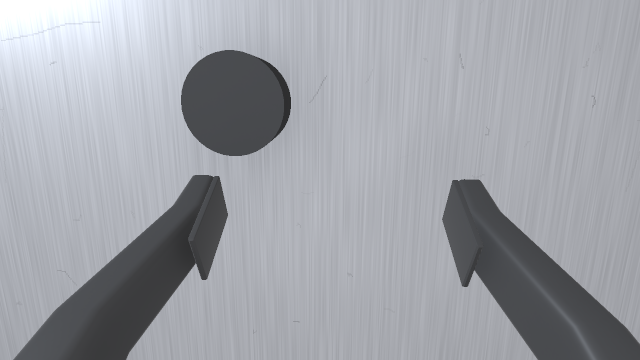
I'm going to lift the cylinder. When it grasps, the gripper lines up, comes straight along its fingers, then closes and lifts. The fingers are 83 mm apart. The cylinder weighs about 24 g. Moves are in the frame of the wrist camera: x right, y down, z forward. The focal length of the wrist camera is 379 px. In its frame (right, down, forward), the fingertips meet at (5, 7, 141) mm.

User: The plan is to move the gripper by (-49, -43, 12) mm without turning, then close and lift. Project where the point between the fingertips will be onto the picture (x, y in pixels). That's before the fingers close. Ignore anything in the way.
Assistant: (211, 90)

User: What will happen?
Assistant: It's held firmly, and lifts cleanly.
